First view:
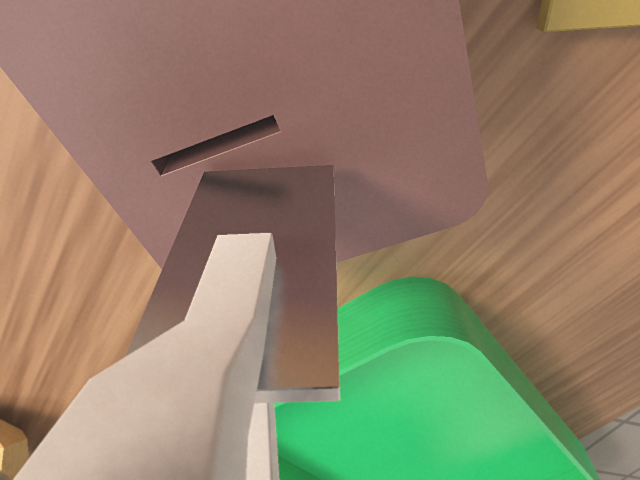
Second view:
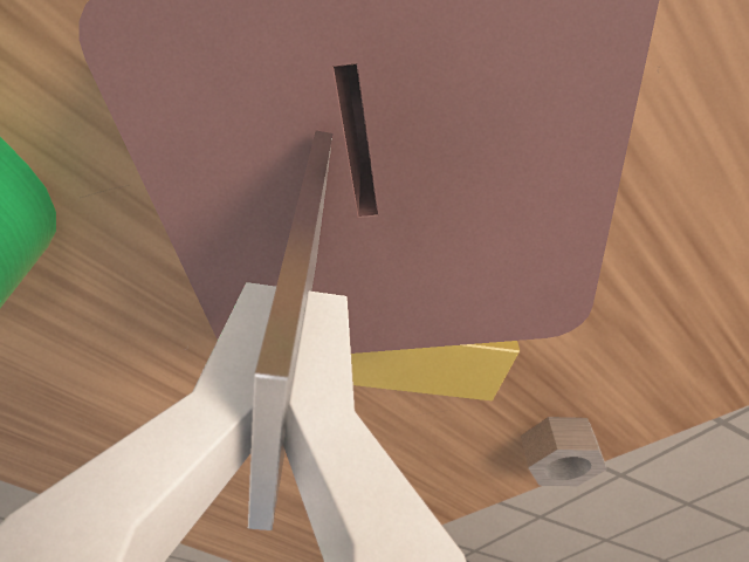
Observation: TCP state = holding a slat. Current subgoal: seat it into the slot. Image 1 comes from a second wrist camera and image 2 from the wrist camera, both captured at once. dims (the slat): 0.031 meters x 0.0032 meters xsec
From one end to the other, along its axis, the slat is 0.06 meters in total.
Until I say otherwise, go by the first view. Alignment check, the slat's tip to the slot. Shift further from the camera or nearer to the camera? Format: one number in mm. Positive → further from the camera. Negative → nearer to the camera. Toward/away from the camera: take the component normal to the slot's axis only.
-2
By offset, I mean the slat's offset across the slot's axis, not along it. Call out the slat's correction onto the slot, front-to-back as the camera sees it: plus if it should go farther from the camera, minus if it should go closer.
-2 mm
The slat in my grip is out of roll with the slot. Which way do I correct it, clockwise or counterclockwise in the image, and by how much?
Counterclockwise, by 17°.
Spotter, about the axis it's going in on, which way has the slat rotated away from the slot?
Clockwise
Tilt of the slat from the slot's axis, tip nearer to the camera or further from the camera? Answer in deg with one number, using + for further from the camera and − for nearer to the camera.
-2
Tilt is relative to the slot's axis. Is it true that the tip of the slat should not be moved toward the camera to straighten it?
Yes
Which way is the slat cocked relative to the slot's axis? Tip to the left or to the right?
Right
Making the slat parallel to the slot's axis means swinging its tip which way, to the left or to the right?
Left
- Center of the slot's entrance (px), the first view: x=215, y=146
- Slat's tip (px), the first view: x=269, y=173
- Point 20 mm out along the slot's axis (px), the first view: x=200, y=190
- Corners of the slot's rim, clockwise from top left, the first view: x=151, y=161, x=273, y=115, x=280, y=131, x=161, y=175
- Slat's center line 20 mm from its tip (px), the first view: x=259, y=222
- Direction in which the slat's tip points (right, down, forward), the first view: [0.00, -0.62, 0.78]
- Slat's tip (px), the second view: x=315, y=202
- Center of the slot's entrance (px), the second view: x=357, y=148
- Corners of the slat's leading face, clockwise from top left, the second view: x=315, y=130, x=333, y=132, x=316, y=263, x=301, y=261
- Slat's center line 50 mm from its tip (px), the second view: x=278, y=395
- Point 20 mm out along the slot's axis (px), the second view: x=354, y=204
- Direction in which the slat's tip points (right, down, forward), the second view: [0.00, -0.62, 0.78]
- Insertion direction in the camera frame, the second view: [-0.01, -0.66, 0.75]
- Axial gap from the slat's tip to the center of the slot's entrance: 3 mm
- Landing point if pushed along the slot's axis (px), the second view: x=317, y=195
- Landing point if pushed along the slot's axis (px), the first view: x=270, y=168
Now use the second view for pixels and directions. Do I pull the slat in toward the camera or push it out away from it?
Pull it in toward the camera, 12 mm.
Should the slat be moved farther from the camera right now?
No
